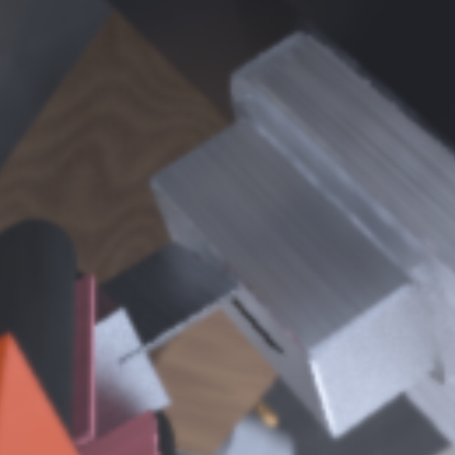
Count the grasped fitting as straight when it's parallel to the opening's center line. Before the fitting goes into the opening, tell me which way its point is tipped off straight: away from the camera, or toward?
Away
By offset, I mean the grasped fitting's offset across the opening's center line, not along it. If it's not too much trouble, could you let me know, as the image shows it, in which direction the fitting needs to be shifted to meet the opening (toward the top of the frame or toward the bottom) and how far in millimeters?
Toward the bottom of the frame, 4.9 mm
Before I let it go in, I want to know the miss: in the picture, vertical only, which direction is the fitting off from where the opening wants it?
Up
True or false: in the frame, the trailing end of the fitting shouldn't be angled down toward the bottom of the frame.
False
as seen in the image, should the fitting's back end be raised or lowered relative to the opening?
it should be lowered.
